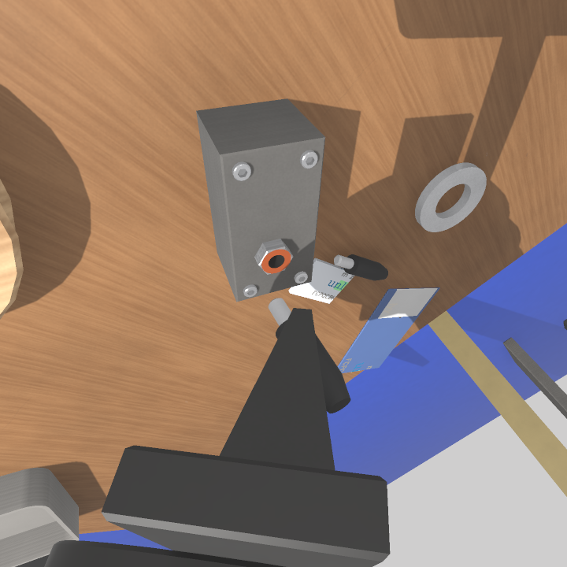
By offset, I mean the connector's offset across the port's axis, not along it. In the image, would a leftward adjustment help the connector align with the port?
No

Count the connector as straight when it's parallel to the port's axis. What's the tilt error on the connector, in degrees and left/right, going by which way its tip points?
5° left

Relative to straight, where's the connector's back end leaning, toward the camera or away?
It's leaning away from the camera.

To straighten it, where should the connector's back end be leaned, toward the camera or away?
It should be leaned toward the camera.
